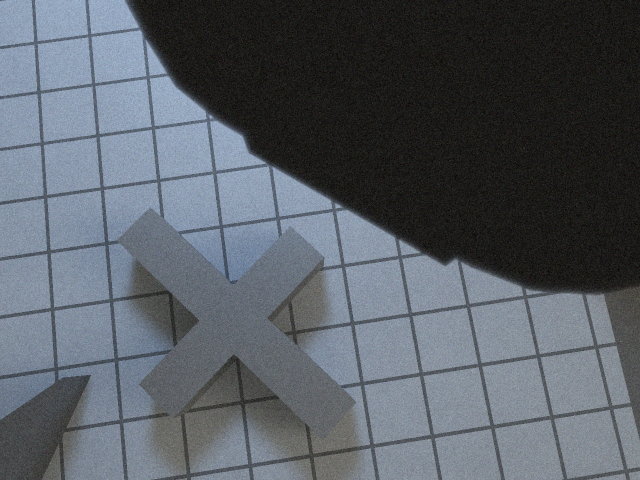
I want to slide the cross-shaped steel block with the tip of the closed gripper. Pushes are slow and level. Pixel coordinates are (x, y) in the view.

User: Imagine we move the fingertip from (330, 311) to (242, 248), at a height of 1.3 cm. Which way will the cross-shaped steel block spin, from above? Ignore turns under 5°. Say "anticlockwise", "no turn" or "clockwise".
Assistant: anticlockwise
